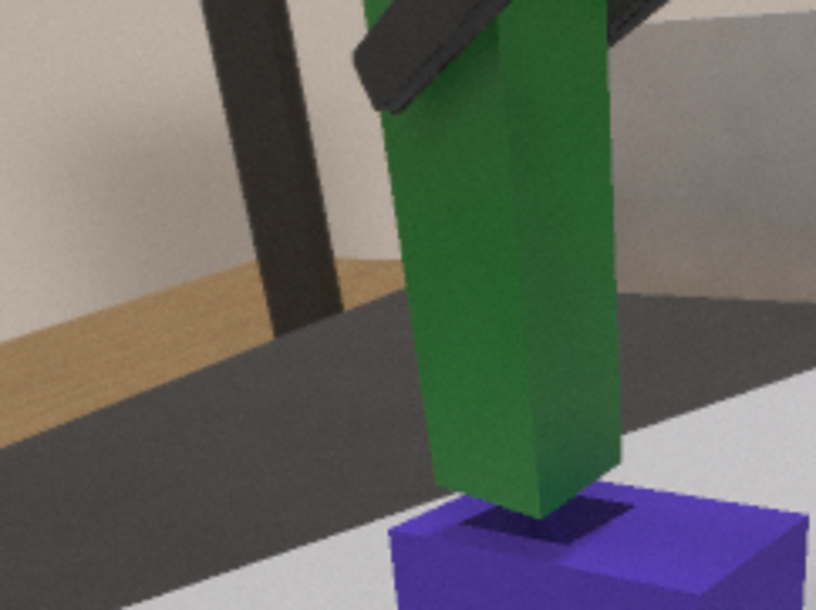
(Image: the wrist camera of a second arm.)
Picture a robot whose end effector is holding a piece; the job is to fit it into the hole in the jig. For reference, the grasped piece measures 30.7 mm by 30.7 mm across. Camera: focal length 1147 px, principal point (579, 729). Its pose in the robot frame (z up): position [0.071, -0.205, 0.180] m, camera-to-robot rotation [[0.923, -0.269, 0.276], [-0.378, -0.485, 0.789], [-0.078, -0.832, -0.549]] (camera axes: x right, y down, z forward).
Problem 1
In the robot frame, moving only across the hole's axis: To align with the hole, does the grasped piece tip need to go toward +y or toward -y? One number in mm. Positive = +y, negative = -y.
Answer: +3
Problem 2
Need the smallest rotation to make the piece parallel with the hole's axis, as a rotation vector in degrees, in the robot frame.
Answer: [-9, 5, 0]
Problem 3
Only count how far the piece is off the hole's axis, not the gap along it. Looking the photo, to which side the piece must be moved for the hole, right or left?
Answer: Right
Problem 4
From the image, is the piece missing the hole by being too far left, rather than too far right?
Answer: Yes
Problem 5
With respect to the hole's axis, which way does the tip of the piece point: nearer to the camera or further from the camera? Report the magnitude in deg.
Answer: further, 10 degrees
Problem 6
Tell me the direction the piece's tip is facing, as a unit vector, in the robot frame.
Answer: [0.02, 0.11, -0.99]
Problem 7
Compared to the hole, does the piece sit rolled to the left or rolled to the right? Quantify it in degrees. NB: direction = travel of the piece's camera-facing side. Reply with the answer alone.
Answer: left, 4 degrees
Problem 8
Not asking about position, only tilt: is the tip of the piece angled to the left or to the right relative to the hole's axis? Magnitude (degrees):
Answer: right, 2 degrees
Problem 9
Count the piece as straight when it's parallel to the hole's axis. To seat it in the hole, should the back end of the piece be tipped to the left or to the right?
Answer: right
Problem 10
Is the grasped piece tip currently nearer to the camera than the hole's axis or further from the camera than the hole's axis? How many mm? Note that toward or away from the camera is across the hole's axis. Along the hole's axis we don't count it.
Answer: Unclear from this view: somewhere between 8 mm nearer and 3 mm further. I'd look again from closer, or from another side.
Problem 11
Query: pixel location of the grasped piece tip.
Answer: (530, 476)
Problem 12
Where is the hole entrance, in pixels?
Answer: (549, 514)
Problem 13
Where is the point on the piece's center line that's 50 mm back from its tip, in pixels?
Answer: (509, 252)
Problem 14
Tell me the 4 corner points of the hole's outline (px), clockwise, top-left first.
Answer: (457, 523), (533, 487), (637, 505), (567, 545)
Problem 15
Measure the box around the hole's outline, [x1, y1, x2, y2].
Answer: [457, 487, 637, 545]
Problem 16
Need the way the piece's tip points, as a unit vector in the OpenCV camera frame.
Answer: [0.06, 0.77, 0.64]
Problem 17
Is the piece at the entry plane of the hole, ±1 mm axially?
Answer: no
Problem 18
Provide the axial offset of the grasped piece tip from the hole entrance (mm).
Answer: 11 mm
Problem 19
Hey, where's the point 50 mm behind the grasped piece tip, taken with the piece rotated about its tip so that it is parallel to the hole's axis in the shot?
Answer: (516, 242)
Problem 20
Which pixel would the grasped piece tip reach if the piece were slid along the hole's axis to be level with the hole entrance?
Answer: (532, 522)
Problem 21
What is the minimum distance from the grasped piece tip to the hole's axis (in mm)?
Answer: 6 mm
